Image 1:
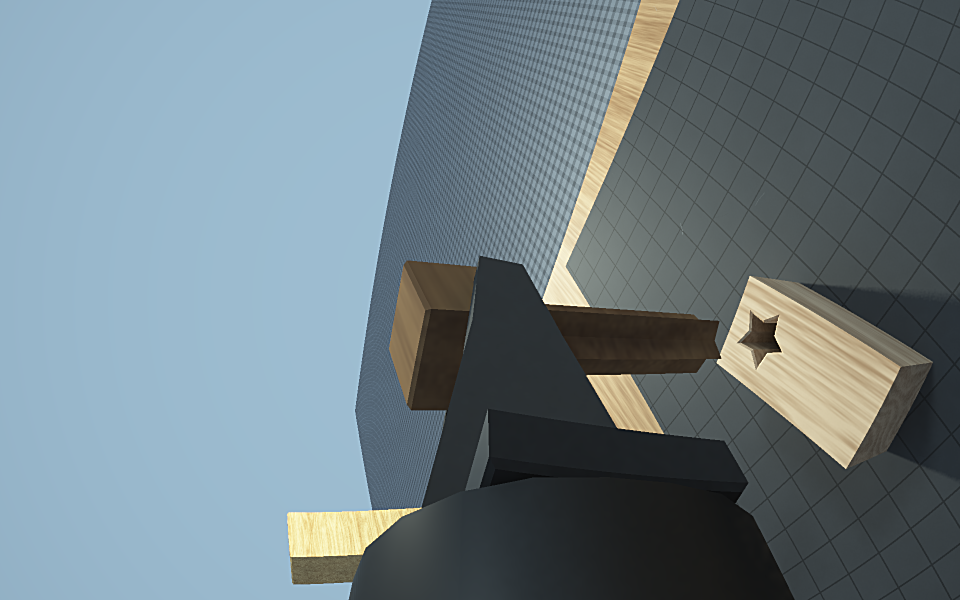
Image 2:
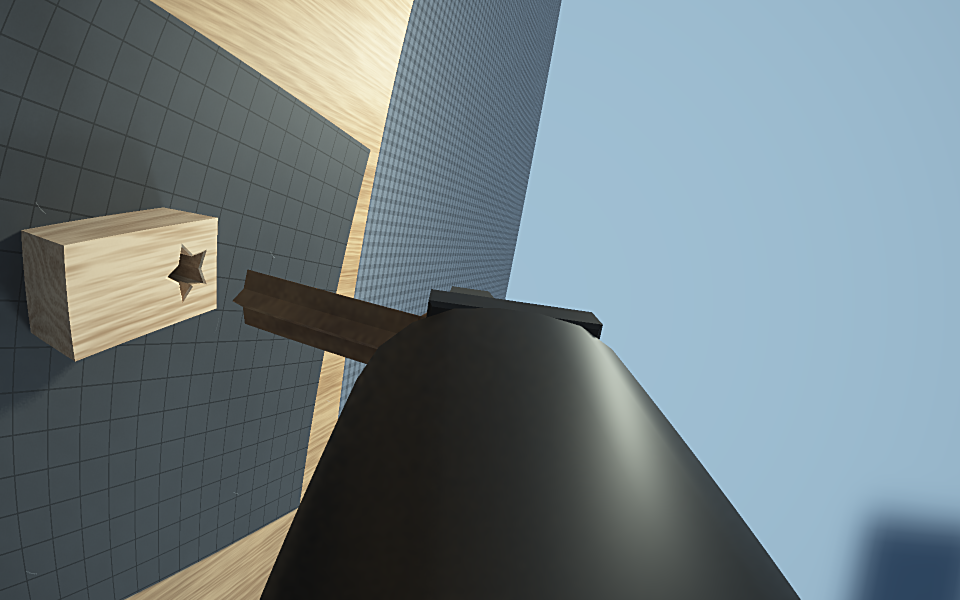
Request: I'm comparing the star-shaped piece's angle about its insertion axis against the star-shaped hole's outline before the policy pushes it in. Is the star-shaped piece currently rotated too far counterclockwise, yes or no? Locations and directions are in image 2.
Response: No.
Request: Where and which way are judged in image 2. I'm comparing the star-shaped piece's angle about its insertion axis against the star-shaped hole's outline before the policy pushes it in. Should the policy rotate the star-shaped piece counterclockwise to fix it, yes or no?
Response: Yes.
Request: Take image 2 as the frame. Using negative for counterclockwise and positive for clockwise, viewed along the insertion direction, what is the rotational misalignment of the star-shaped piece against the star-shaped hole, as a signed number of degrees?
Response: +2.2°
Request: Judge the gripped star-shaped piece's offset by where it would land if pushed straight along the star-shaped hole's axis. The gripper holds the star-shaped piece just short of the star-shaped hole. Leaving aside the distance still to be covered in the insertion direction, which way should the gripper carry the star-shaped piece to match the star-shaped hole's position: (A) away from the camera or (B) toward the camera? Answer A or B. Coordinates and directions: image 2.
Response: A
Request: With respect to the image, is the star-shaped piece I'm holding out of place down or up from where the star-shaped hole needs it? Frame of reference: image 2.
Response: down
